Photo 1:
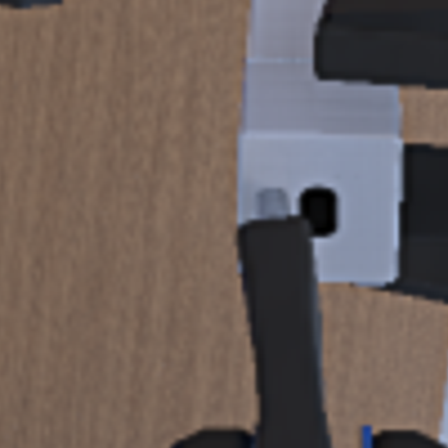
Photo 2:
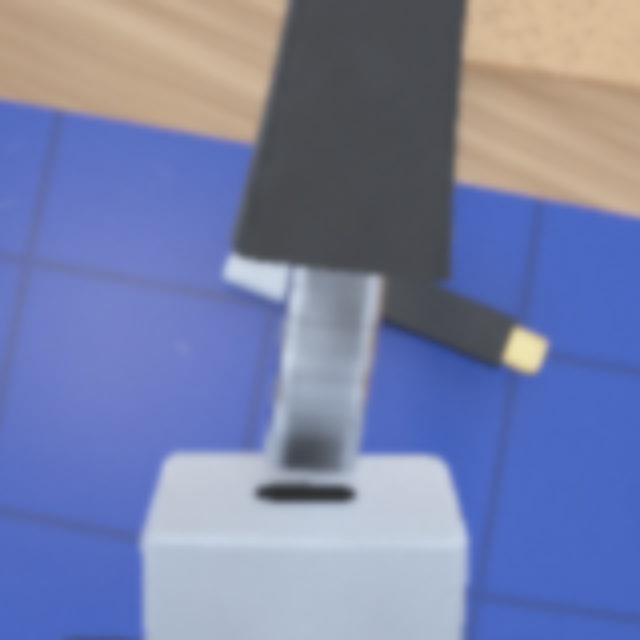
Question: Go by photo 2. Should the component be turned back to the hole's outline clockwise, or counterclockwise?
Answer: clockwise

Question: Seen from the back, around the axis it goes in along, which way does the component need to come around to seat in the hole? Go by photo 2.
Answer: Clockwise

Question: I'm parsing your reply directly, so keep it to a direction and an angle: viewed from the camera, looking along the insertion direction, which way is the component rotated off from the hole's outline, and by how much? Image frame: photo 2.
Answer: counterclockwise 7°

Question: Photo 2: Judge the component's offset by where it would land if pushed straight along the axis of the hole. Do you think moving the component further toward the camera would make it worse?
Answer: No

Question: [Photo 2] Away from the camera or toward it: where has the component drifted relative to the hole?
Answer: Away from it

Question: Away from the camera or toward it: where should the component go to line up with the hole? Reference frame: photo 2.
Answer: Toward it

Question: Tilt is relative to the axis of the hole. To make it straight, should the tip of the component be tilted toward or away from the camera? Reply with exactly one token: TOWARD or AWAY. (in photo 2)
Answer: TOWARD

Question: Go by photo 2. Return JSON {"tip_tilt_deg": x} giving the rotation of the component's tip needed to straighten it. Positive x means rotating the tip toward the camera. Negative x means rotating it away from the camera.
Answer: {"tip_tilt_deg": 4}

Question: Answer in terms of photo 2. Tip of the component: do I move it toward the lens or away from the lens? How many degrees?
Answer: Toward the lens, 4°

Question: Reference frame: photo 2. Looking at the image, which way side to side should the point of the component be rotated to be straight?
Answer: Right

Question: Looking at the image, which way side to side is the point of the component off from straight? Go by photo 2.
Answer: Left

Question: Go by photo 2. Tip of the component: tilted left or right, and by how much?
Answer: Left by 7°
